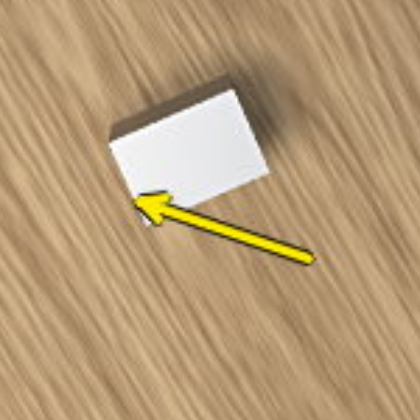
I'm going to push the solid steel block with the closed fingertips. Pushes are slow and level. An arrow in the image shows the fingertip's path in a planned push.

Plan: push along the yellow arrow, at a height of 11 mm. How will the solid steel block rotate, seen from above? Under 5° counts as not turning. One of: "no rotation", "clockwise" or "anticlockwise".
clockwise

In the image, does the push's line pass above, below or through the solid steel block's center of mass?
Below it

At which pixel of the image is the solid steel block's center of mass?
(188, 147)
